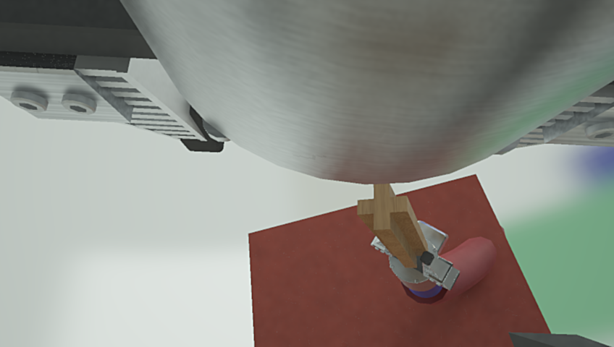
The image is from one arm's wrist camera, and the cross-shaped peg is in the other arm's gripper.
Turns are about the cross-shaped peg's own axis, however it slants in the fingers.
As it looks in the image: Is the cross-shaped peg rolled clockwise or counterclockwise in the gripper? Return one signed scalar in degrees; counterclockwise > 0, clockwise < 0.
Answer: +31
